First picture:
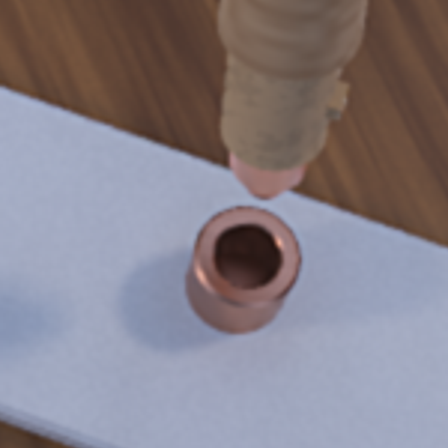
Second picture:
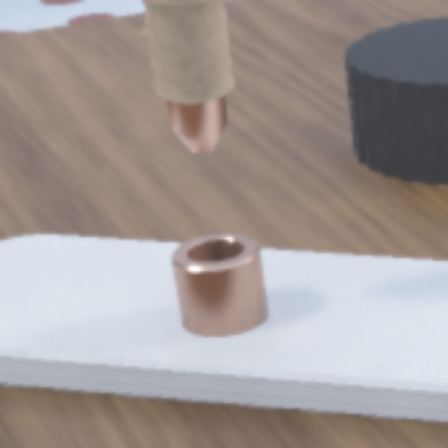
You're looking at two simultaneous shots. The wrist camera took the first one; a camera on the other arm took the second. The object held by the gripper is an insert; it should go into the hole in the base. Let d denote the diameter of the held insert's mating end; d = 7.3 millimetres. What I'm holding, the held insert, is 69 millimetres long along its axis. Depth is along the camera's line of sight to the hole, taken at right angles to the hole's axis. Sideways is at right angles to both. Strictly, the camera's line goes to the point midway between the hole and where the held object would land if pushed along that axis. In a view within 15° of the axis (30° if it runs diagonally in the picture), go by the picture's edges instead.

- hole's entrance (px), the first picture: (247, 255)
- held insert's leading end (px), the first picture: (264, 185)
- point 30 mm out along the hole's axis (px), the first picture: (296, 134)
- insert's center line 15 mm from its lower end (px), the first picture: (280, 86)
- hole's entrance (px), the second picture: (215, 250)
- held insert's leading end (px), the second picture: (201, 146)
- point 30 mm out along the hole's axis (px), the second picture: (181, 31)
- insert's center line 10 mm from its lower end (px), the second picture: (193, 77)
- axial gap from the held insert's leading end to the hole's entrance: 15 mm
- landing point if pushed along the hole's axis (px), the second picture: (218, 254)
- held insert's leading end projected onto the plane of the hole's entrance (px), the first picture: (242, 241)

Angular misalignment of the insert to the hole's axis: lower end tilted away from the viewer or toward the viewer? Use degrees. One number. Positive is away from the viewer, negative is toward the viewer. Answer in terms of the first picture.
-9.9

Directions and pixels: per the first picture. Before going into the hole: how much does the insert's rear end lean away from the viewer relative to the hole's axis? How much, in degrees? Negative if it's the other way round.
9.9

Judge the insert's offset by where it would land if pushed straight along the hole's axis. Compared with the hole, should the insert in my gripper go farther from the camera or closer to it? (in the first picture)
It should go closer to the camera.

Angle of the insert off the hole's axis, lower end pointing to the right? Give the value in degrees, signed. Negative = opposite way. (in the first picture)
7.0

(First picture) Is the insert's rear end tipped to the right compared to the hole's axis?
no

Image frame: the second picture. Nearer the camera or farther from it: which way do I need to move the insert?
Farther from it.

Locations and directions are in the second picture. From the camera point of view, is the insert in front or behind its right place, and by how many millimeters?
In front, 2 mm

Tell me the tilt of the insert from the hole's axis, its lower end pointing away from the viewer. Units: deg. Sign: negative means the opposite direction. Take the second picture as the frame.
12.0

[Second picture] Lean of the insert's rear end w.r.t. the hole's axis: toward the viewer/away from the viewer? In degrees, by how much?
12.0° toward
